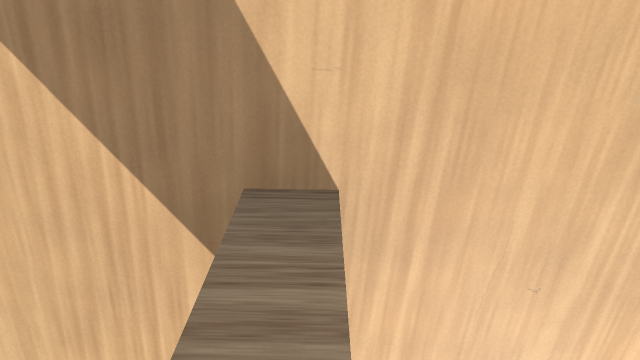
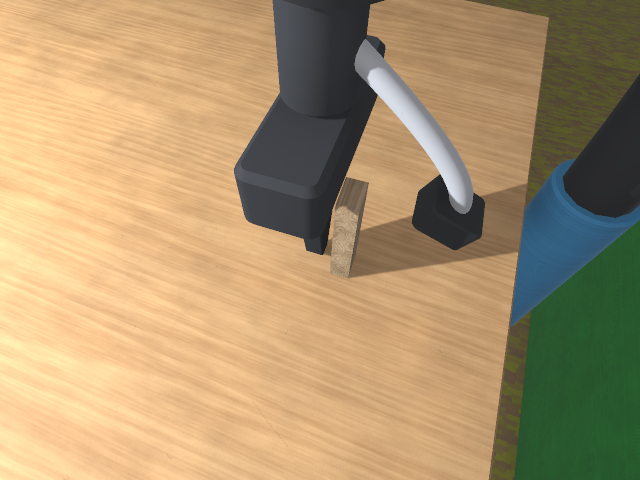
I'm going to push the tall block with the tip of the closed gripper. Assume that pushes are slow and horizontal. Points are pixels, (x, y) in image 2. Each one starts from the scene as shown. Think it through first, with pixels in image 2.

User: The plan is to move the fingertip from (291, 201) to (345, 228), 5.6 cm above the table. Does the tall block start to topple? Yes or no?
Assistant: Center of mass: (347, 232)
The push is 5.6 cm up, and the edge of the base is 0.9 cm past the center of mass.
Tipping takes table friction over about 0.2, and most tables have more.
Answer: Yes

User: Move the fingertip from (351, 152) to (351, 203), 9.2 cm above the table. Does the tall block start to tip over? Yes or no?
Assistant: Center of mass: (347, 232)
The push is 9.2 cm up, and the edge of the base is 1.5 cm past the center of mass.
Tipping takes table friction over about 0.2, and most tables have more.
Answer: Yes
